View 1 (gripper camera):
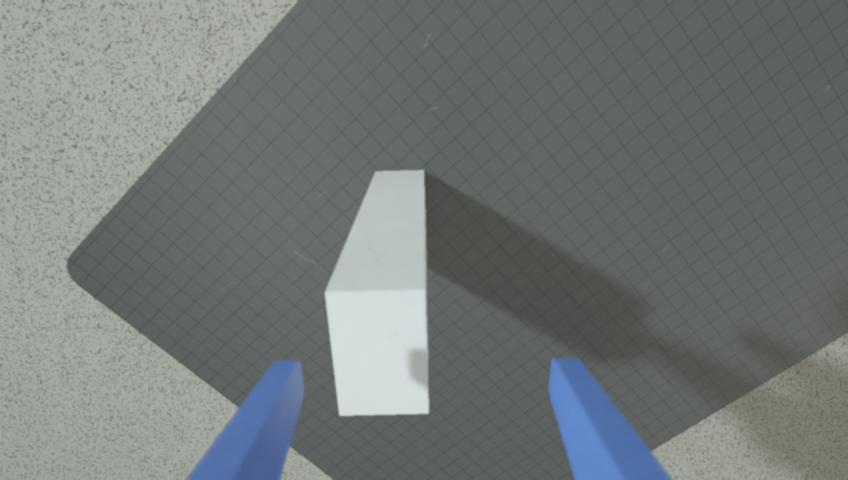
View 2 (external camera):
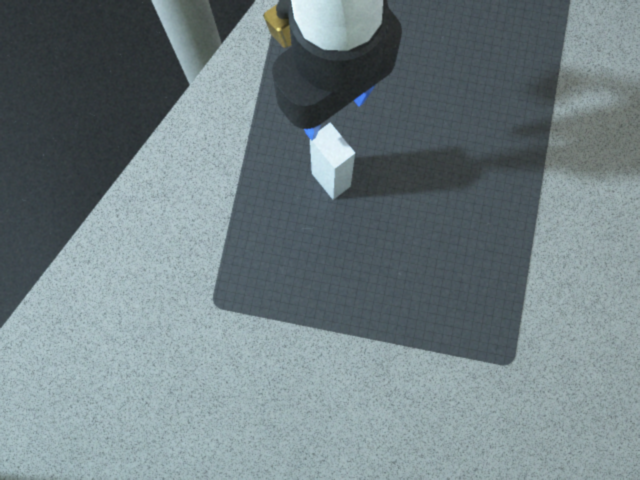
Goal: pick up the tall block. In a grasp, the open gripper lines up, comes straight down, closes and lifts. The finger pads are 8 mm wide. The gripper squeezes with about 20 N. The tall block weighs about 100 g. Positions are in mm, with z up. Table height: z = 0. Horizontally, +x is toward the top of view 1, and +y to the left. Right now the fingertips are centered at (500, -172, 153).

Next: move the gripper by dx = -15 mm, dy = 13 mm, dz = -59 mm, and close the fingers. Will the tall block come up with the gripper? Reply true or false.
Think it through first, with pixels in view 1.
Open fingertips: (310, 297) and (460, 296)
Their height above the table: 94 mm
Way in: clear.
The fingers overlap it by 35 mm from their tips.
Width at the pads: 24 mm
Once gripped, the pads press on it head-on.
Weight: about 100 g
Center of mass: (394, 256), 2 mm horizontally from the middle of where it's gripped
The pads can hold that.
Answer: true
